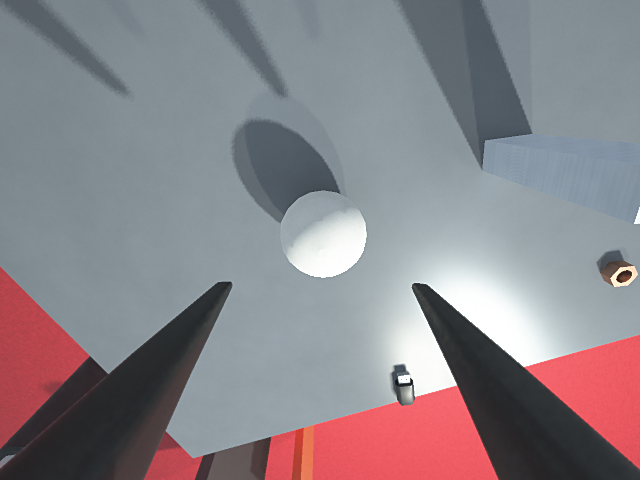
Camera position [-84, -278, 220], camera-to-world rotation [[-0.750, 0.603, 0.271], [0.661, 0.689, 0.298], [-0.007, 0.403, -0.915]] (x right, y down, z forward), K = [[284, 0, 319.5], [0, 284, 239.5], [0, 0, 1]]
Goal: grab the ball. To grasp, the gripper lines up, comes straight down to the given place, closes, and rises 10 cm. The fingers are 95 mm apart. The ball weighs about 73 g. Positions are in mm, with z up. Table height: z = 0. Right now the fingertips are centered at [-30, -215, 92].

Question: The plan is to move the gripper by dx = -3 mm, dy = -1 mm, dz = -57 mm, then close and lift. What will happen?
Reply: It's held firmly, and lifts cleanly.
